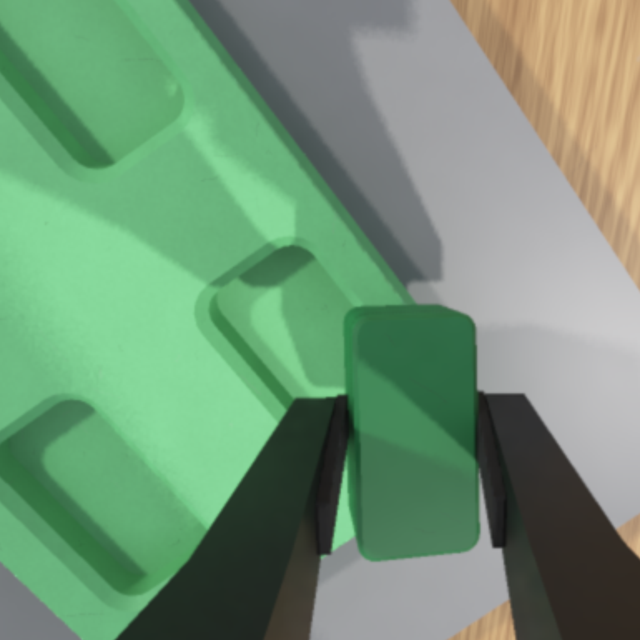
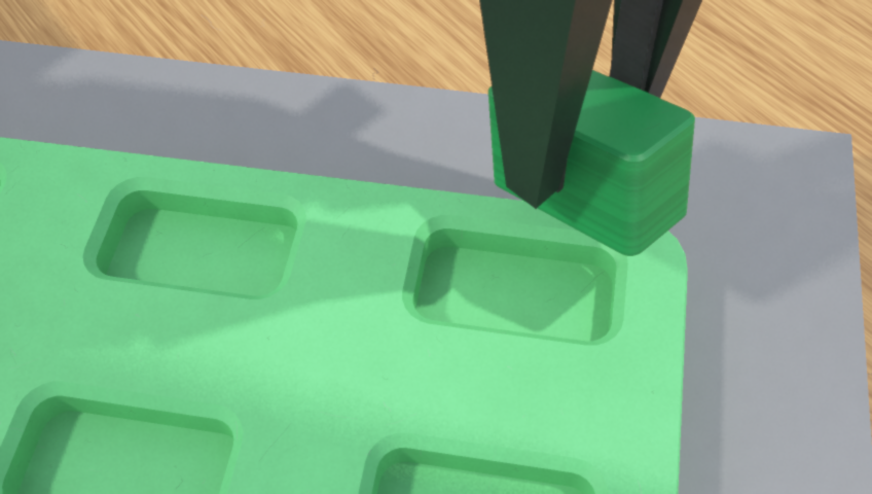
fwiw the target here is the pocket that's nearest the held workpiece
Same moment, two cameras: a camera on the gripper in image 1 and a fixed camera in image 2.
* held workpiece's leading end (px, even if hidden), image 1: (399, 409)
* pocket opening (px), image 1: (315, 358)
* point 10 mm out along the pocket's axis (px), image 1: (309, 379)
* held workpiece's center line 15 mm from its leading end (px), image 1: (411, 427)
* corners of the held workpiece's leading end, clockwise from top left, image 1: (347, 310), (445, 307), (449, 504), (352, 513)
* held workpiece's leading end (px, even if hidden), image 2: (587, 198)
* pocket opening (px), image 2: (515, 277)
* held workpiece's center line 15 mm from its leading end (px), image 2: (587, 132)
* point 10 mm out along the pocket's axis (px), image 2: (517, 249)
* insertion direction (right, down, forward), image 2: [0.02, 0.55, 0.83]
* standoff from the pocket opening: 15 mm
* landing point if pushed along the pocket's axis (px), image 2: (580, 242)
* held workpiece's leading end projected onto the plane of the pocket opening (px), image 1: (400, 376)

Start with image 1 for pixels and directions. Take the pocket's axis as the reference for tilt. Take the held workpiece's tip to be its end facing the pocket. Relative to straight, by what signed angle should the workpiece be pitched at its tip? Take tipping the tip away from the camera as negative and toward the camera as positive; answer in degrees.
+14°

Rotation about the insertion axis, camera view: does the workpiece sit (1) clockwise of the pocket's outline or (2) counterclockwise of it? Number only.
1

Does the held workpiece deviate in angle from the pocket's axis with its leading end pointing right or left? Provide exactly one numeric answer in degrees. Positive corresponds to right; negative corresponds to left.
-5

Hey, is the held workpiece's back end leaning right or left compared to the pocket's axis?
right

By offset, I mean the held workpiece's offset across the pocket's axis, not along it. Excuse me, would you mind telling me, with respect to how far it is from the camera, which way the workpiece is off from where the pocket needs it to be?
Too far from the camera

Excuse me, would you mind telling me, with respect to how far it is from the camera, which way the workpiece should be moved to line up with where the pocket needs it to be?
Nearer the camera

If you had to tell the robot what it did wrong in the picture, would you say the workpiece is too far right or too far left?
I'd say it's too far right.

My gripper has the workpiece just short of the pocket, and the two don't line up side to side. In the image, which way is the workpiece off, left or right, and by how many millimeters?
Right, 15 mm

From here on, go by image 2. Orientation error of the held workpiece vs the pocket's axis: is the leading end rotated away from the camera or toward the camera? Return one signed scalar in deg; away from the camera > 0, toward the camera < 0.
-14

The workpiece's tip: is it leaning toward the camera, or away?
toward
